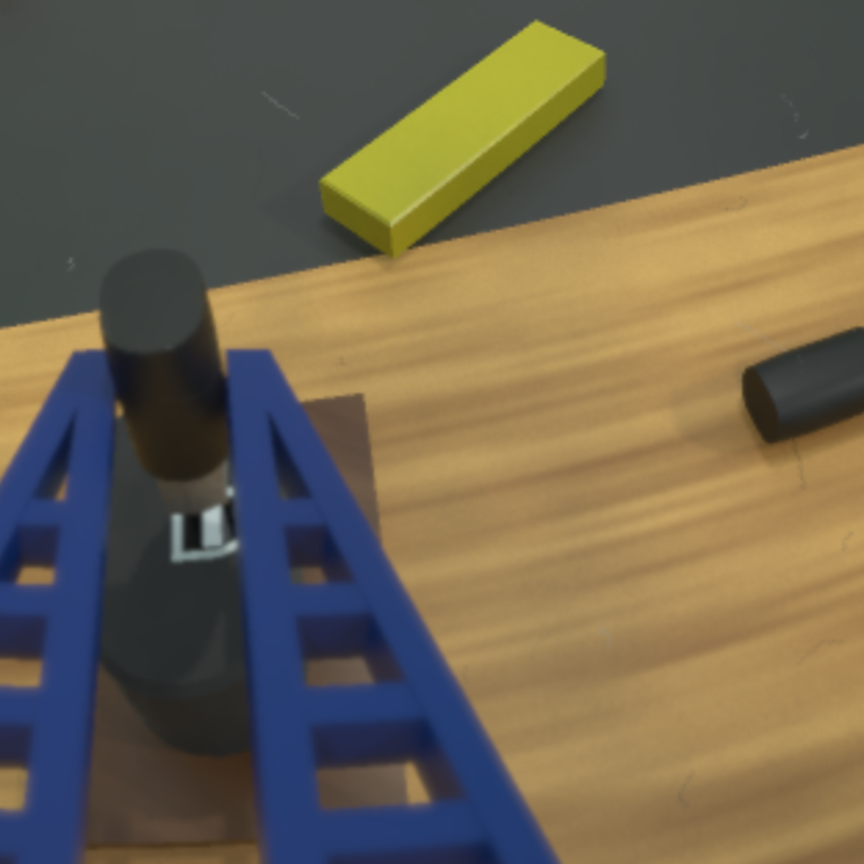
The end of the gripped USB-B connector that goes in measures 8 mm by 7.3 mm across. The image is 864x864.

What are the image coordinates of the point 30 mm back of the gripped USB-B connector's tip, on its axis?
(158, 330)

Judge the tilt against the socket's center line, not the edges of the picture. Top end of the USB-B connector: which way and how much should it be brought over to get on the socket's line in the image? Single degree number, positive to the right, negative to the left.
-4°

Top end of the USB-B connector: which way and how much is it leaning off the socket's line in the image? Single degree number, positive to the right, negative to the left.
4°

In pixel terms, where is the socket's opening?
(211, 521)

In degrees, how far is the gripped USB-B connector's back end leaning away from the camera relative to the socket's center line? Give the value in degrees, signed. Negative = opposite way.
-1

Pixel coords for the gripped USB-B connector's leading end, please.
(197, 486)

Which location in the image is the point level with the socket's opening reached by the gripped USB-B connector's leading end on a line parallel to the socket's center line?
(210, 520)

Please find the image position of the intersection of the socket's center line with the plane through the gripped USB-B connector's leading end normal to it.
(197, 486)

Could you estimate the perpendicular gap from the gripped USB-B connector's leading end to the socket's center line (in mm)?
0.1 mm
